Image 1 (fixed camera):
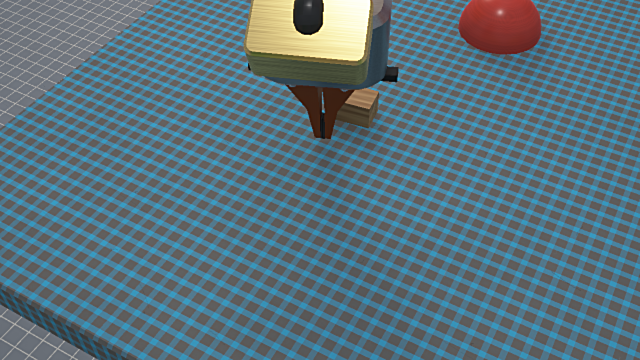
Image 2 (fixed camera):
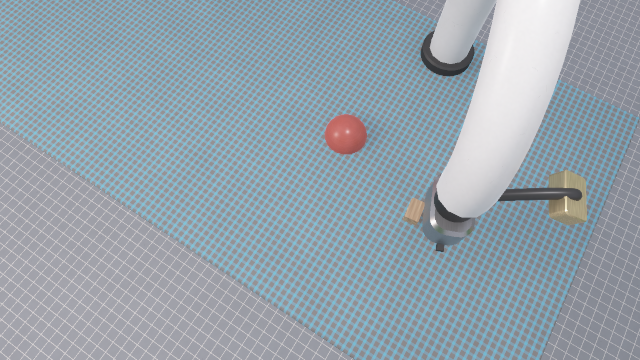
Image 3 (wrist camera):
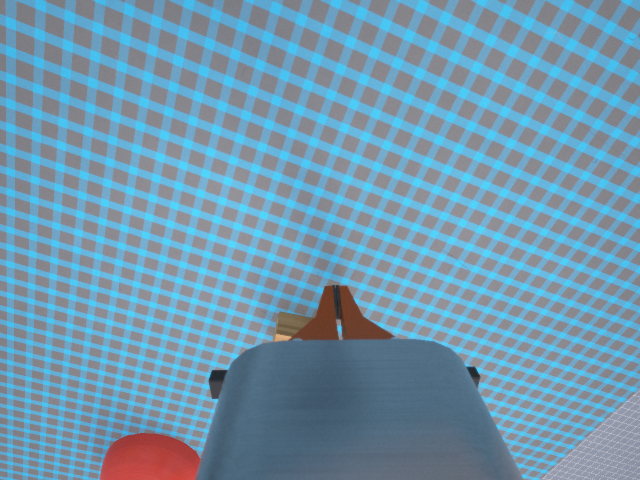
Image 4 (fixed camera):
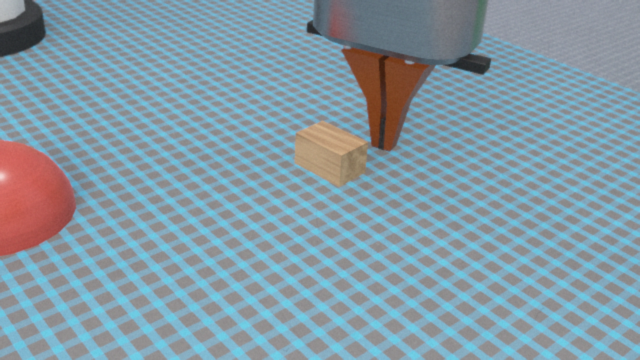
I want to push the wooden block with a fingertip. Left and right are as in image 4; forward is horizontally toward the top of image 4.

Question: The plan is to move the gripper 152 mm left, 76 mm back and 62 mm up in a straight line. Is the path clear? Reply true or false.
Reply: false
